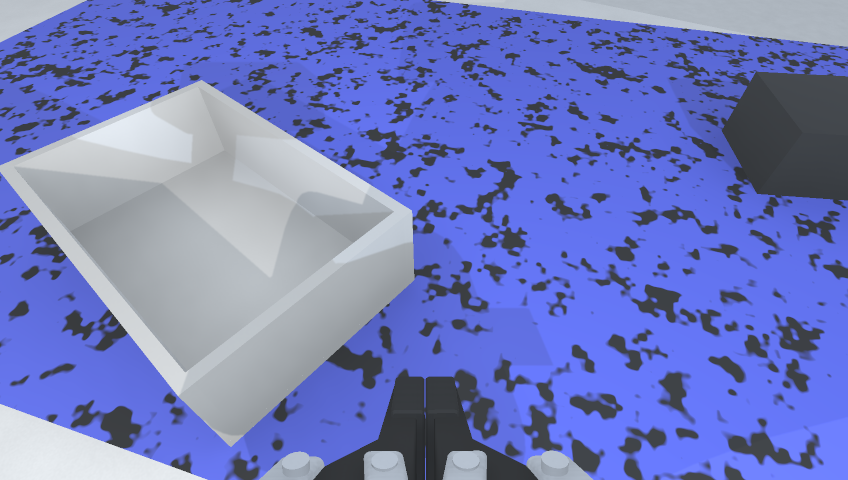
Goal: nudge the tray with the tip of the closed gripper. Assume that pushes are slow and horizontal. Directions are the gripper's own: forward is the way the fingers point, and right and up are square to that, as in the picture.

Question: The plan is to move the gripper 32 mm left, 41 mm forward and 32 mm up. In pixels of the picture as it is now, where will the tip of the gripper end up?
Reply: (326, 257)

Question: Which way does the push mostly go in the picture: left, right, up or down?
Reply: up

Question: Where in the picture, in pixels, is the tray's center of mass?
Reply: (218, 234)

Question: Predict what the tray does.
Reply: It slides, and turns counterclockwise by about 10° (seen from above).

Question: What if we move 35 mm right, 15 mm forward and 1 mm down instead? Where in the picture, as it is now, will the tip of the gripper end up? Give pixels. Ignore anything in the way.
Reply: (547, 392)

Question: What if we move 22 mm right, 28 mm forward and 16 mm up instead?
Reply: (496, 317)
